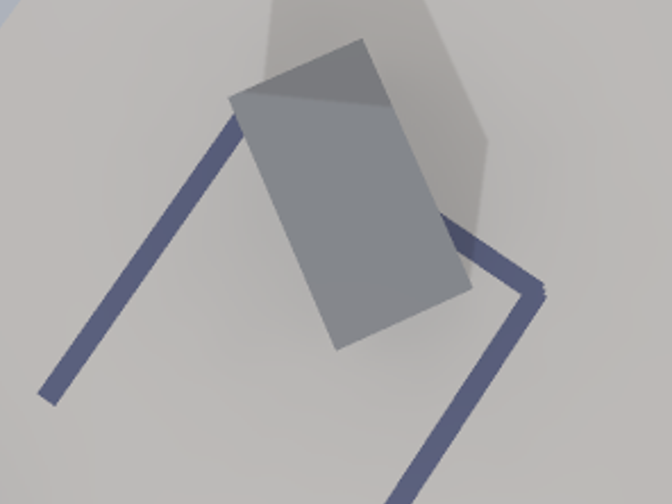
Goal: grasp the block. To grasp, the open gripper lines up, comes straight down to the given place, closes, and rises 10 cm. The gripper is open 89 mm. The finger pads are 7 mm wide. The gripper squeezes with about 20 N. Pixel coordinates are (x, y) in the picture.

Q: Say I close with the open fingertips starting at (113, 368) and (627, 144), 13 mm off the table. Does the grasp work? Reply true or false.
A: true
